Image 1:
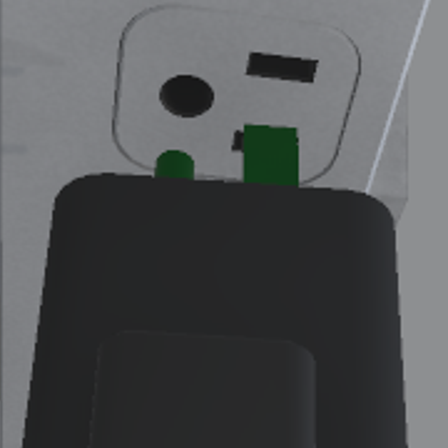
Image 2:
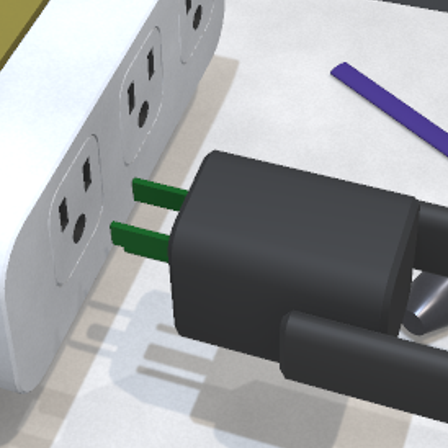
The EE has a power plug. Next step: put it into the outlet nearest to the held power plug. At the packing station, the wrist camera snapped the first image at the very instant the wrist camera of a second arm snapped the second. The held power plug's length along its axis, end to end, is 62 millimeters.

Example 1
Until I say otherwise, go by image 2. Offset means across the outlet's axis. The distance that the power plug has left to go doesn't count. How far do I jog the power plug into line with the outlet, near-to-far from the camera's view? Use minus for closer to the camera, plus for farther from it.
-1 mm

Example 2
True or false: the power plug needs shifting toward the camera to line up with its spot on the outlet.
True

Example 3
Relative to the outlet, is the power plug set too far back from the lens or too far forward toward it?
Too far back from the lens, 1 mm.
